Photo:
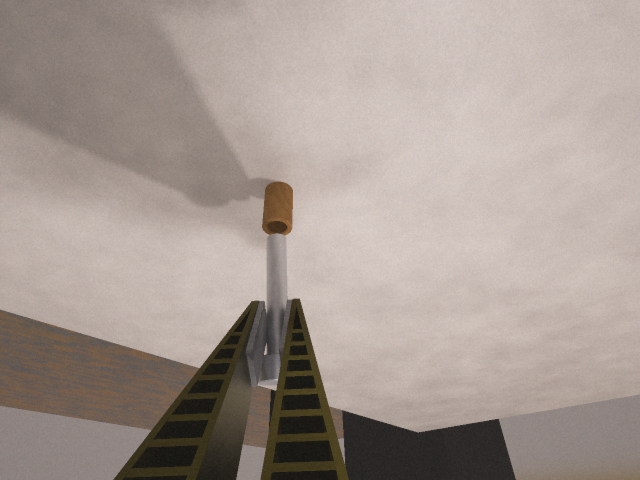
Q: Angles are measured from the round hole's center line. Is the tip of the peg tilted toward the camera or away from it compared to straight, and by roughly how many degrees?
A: Toward the camera, 9°

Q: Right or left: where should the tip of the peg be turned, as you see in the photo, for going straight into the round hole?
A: right

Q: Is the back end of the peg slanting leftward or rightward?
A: It slants rightward.

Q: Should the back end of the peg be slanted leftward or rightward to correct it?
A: It should be slanted leftward.
